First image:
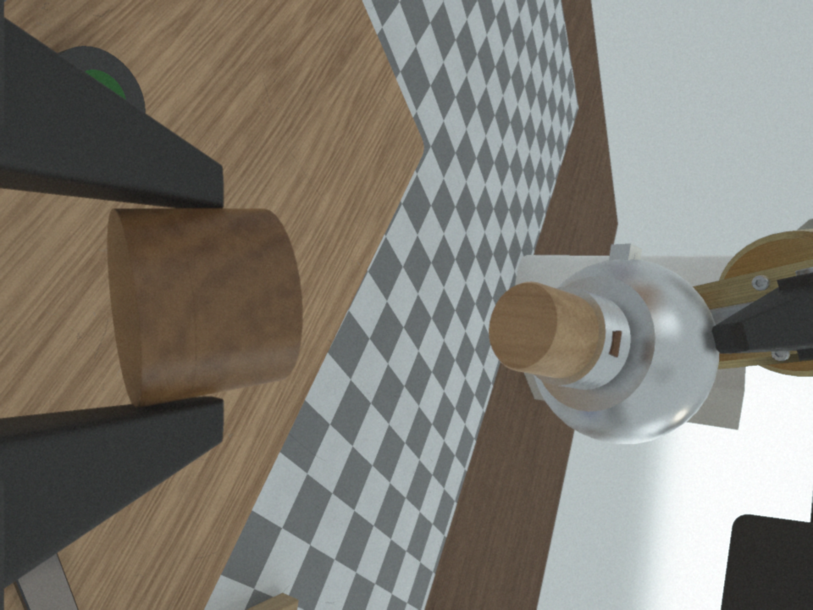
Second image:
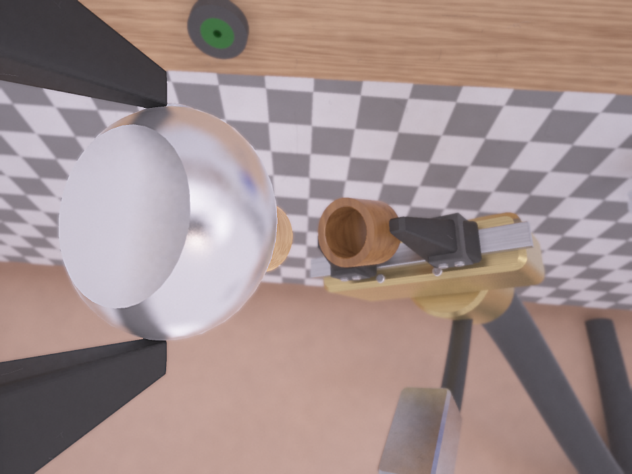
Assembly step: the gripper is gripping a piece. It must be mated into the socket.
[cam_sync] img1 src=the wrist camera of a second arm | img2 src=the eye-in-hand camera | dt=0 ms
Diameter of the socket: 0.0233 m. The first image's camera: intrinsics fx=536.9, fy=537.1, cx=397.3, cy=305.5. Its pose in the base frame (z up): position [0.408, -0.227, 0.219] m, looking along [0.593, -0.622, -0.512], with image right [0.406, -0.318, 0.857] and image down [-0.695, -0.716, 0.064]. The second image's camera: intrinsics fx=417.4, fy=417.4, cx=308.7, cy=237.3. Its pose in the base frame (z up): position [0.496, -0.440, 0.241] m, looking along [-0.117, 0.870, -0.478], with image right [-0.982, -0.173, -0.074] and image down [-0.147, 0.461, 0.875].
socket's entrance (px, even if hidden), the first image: (266, 295)
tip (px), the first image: (520, 325)
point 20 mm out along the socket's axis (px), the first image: (360, 286)
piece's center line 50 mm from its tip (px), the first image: (631, 353)
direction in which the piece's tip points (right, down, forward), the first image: [-0.79, -0.19, -0.58]
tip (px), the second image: (263, 237)
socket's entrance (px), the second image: (344, 232)
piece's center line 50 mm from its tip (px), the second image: (140, 218)
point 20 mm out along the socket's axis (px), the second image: (315, 232)
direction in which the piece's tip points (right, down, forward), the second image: [0.43, 0.08, 0.90]
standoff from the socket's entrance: 61.5 mm
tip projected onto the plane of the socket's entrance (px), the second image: (369, 235)
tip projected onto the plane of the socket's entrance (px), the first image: (281, 366)

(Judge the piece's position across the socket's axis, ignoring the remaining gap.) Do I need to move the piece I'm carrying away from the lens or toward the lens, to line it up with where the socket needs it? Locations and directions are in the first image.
I need to move it away from the lens.

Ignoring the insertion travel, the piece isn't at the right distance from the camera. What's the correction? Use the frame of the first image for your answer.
Move it farther from the camera.

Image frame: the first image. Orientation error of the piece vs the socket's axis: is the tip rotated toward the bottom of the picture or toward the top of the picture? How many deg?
up, 16°

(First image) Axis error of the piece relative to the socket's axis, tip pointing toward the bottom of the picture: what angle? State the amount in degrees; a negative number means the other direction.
-16

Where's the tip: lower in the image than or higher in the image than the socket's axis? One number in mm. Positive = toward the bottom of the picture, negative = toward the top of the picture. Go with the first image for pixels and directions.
13.2

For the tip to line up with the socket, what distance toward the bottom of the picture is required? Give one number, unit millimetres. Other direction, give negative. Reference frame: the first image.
-13.2

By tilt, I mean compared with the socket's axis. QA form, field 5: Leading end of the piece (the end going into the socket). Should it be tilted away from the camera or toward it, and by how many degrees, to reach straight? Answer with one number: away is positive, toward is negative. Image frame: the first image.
4°

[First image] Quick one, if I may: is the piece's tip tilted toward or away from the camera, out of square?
Toward
